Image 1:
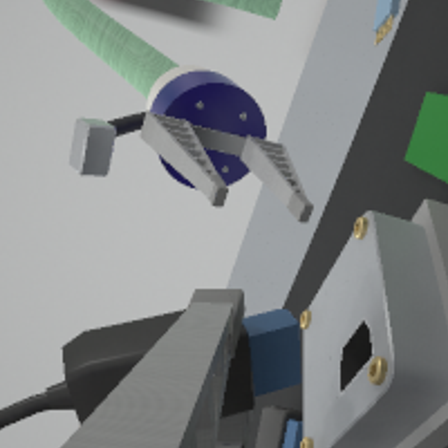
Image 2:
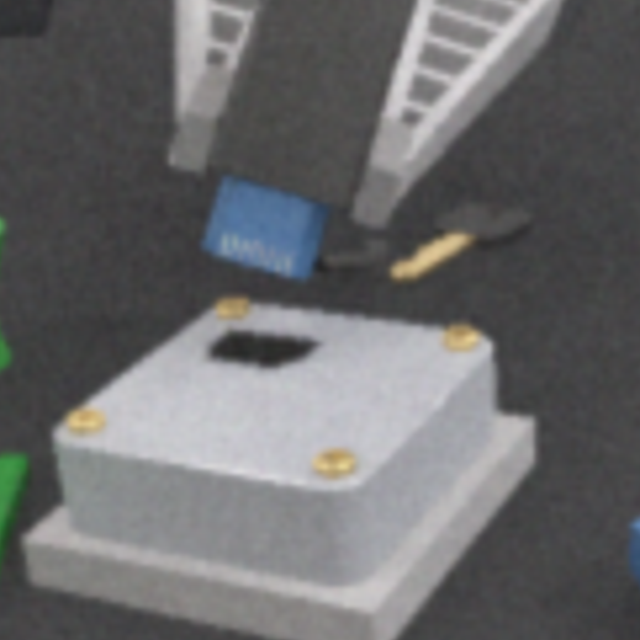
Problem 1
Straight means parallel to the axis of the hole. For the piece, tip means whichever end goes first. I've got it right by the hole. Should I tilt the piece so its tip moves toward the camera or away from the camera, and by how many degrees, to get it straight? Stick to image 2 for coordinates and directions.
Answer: Tip away from the camera, 14°

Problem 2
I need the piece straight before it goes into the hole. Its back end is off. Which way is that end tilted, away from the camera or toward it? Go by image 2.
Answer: Away from the camera.

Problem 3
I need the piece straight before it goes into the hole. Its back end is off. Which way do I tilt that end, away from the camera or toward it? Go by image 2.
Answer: Toward the camera.

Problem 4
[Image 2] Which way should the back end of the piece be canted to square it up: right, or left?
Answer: It should be canted left.

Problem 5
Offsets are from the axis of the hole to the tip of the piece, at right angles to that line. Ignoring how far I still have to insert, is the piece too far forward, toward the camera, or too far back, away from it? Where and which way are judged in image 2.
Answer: It's too far forward.

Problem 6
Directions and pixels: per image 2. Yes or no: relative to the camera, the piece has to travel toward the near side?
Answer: No

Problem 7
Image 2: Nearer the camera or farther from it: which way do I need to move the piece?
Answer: Farther from it.
